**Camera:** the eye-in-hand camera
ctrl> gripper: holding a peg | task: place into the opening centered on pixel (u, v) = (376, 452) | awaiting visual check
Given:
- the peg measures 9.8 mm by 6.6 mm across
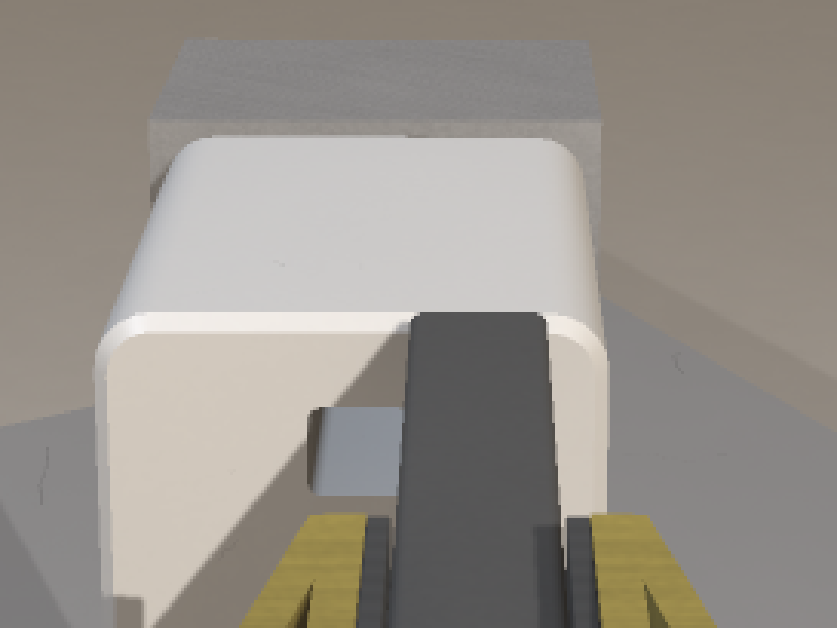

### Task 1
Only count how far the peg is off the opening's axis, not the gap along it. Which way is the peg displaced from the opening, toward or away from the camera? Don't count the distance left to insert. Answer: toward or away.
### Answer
toward
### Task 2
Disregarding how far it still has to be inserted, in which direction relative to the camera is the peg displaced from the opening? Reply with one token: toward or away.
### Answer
toward
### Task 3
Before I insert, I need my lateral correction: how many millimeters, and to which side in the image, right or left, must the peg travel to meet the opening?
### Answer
7.0 mm, left
